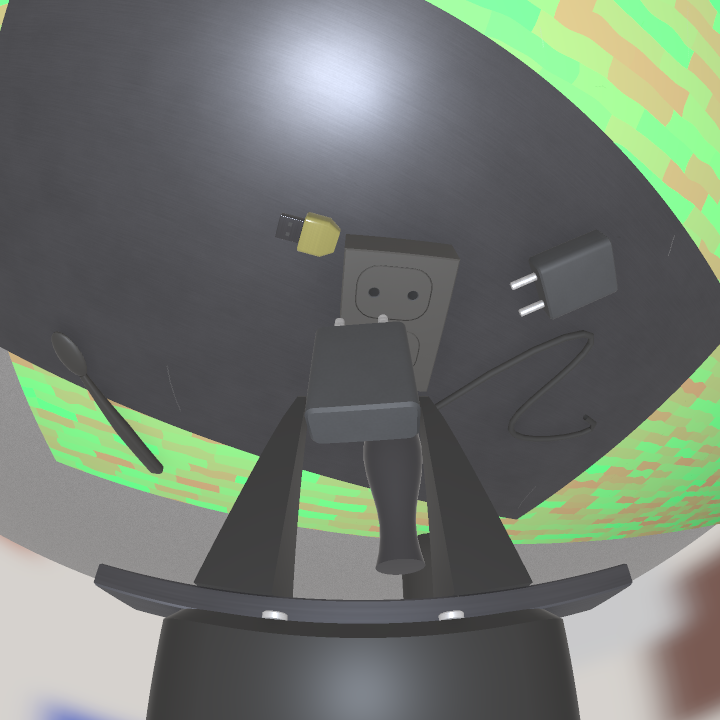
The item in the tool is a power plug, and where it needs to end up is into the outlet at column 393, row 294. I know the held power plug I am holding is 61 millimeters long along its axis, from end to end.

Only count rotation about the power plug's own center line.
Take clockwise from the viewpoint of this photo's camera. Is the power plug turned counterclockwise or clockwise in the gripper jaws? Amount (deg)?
5° counterclockwise

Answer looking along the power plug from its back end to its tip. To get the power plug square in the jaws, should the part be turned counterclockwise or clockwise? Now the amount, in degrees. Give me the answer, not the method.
5° clockwise

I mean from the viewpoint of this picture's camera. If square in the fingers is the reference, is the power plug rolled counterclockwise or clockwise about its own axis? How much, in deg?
5° counterclockwise
